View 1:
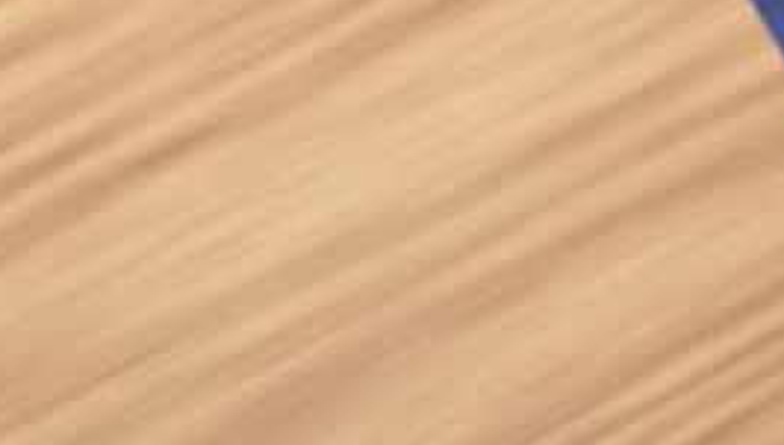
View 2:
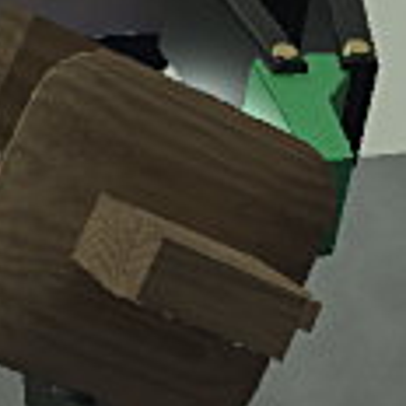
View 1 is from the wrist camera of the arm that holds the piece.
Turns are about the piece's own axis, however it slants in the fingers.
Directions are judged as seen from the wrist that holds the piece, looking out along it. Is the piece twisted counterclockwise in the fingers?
Yes
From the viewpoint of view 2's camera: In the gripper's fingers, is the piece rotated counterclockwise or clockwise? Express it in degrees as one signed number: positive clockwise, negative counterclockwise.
27.3
